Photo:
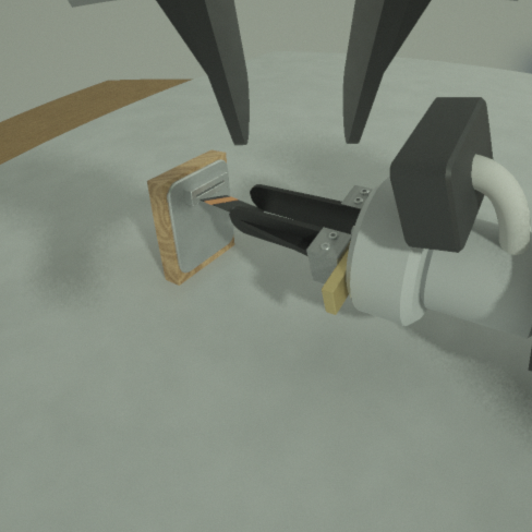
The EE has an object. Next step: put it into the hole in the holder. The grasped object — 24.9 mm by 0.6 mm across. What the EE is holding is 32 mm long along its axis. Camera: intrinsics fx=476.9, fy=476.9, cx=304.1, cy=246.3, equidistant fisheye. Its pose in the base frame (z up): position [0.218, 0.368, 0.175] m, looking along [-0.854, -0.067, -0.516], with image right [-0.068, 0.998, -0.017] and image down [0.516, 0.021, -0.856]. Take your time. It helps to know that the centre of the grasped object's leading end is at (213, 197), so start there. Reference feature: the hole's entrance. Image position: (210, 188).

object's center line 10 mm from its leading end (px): (225, 202)
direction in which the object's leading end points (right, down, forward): [-0.83, -0.35, 0.44]
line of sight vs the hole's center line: 51°
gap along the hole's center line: 1.9 mm
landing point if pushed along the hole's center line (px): (211, 196)
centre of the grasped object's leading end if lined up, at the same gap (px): (213, 189)
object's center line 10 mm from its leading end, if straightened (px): (226, 200)
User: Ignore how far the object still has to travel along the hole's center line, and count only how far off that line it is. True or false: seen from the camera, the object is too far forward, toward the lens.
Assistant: False
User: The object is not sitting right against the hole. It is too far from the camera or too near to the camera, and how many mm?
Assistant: Too far from the camera, by 2.6 mm.
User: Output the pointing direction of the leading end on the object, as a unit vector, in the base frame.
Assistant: [-0.50, -0.86, 0.09]
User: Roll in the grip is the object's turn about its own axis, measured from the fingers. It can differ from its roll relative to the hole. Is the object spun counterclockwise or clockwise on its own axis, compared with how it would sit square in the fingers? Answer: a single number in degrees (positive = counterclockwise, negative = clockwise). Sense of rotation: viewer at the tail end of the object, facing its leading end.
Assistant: -31
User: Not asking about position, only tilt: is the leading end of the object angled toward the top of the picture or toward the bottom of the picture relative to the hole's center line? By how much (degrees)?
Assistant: 6° up
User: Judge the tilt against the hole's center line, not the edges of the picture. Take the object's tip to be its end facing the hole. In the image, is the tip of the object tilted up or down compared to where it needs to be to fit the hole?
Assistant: up
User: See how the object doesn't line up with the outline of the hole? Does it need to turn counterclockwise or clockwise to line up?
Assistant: counterclockwise
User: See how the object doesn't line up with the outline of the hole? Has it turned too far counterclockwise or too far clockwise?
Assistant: clockwise
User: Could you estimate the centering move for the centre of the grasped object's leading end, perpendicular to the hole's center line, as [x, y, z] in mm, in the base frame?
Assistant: [-0.2, 0.1, 5.4]
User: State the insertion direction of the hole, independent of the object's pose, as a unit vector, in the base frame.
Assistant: [-0.46, -0.89, 0.00]
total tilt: 6°
